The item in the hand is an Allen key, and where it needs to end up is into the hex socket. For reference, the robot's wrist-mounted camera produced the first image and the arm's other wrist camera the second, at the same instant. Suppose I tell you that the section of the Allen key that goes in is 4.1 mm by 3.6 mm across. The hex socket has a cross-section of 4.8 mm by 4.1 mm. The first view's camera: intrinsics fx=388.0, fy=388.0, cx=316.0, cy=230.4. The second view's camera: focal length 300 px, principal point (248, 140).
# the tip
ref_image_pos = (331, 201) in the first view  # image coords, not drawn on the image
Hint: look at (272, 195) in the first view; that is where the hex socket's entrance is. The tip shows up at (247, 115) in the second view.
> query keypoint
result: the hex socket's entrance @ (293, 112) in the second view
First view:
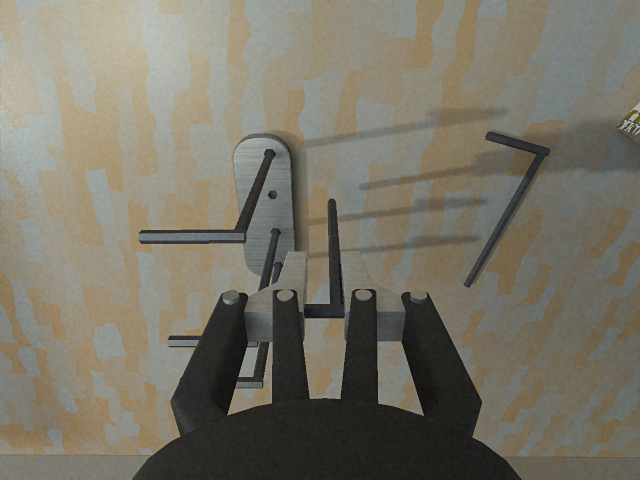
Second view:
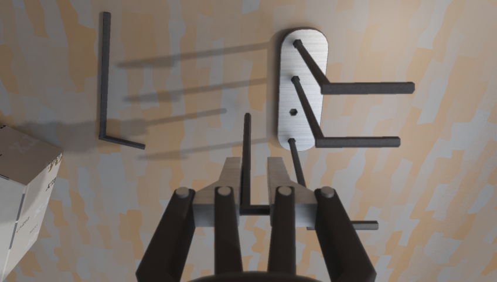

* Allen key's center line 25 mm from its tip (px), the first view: (332, 225)
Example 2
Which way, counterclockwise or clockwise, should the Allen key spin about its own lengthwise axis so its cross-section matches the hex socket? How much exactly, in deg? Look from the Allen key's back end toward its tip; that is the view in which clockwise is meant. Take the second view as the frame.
Unclear from this view: somewhere between 4° clockwise and 26° counterclockwise. A closer look or another angle would help.
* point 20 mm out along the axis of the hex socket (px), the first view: (267, 213)
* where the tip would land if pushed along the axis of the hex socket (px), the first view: (331, 196)
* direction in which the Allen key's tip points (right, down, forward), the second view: [0.01, -0.51, 0.86]
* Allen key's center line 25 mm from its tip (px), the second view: (247, 135)
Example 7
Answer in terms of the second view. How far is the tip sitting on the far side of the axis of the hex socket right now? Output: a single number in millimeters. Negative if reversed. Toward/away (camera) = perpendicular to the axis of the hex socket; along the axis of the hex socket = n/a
-5
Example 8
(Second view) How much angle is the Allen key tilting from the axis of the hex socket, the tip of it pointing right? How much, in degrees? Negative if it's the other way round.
0
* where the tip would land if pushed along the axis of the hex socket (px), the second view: (247, 111)
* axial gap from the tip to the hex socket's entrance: 6 mm
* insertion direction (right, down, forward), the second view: [0.01, -0.48, 0.88]
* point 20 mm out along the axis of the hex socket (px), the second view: (297, 126)
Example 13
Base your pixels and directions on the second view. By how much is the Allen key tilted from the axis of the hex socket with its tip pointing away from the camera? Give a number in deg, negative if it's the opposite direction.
-2
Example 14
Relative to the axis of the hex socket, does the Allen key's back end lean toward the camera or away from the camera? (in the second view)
away
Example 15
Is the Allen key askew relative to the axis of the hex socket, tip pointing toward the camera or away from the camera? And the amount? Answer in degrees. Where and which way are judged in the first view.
away, 2°
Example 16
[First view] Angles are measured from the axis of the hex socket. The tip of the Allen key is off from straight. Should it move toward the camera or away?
toward
